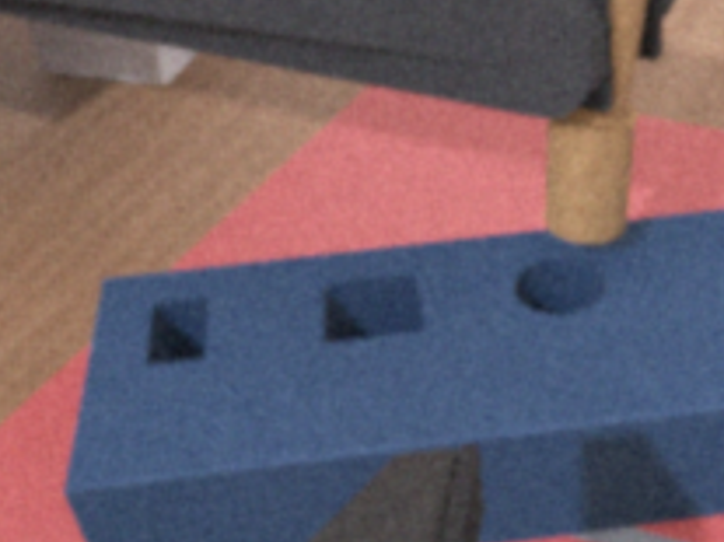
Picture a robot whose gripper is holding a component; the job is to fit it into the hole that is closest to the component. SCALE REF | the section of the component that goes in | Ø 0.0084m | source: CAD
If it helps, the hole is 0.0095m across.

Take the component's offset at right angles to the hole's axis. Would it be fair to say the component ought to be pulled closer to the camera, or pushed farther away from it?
pulled

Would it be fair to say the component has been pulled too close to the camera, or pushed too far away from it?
pushed

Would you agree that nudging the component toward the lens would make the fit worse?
No

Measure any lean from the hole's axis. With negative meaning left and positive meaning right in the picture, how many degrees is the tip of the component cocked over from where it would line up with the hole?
-6°

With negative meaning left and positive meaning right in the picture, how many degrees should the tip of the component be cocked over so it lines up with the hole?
6°

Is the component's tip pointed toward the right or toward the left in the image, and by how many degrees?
Toward the left, 6°

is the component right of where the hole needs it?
yes
